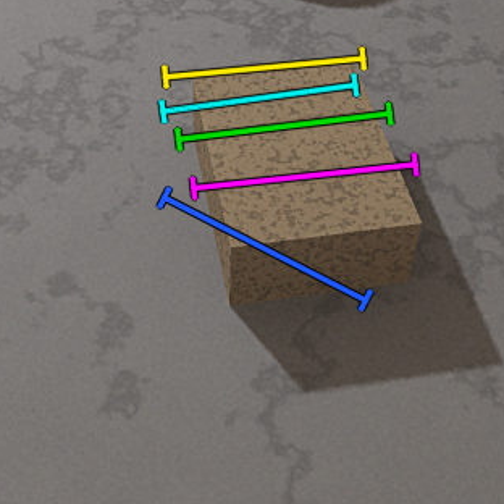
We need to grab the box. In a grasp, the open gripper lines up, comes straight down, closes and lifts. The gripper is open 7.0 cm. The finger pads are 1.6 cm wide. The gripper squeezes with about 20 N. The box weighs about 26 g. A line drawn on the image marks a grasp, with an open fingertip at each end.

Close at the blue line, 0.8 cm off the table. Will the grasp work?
No
